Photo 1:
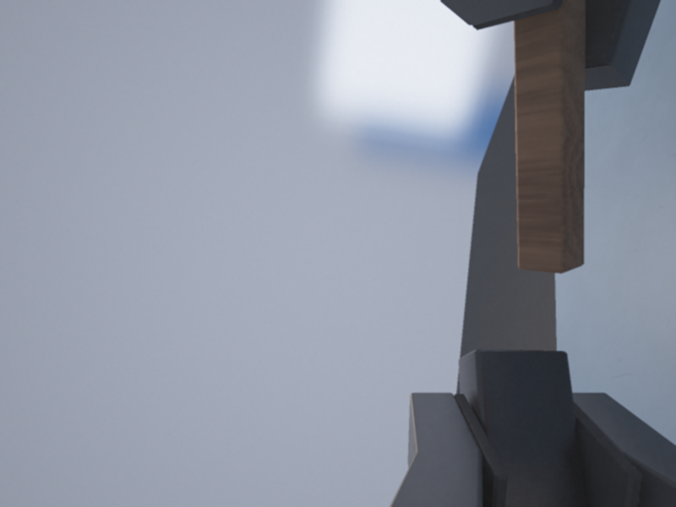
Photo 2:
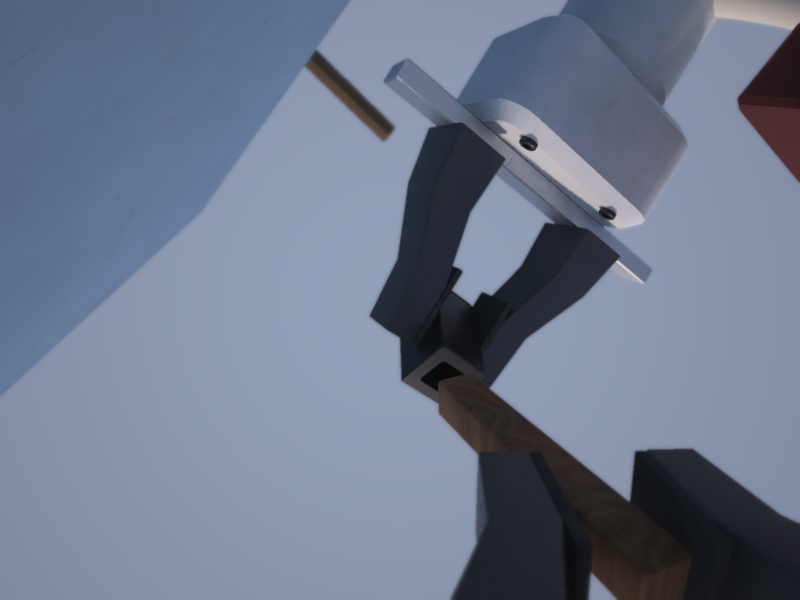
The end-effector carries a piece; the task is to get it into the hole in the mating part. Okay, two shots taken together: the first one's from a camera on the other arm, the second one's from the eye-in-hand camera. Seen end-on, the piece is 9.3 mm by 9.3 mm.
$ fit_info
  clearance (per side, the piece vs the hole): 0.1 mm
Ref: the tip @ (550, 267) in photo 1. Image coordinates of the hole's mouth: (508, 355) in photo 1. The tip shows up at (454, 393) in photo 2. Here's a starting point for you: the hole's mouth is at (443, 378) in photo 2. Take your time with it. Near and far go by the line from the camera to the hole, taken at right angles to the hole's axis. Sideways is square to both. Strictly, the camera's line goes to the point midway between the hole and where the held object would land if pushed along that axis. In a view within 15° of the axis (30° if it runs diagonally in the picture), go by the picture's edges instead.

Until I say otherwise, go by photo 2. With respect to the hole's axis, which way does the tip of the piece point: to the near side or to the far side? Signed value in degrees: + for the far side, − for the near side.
15

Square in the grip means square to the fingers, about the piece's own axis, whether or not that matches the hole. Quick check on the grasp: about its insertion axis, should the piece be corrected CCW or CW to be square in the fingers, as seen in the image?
CW

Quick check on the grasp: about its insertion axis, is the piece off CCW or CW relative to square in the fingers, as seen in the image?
CCW

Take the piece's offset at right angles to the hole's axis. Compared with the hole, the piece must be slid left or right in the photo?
Left

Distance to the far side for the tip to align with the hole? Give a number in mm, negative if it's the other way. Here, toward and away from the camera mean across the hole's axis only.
11.2

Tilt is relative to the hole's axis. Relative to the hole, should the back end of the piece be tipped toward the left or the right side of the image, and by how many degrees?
Toward the left side, 24 degrees

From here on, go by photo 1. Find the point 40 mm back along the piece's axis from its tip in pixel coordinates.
(549, 57)

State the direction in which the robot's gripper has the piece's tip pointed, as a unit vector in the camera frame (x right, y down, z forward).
[0.08, 0.98, 0.16]

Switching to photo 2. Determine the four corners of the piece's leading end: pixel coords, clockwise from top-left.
(438, 381), (469, 373), (469, 404), (439, 412)

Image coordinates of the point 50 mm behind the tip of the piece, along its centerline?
(602, 529)

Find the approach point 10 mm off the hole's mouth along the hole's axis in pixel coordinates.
(447, 405)

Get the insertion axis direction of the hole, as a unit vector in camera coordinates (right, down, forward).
[-0.02, -0.60, 0.80]

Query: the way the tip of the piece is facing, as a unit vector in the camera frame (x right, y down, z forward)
[-0.39, -0.29, 0.87]

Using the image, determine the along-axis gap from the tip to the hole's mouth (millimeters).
16.3 mm

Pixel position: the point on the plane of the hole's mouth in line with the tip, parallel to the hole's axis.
(448, 347)

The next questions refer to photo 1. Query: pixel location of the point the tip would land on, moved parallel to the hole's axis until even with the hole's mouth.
(561, 350)
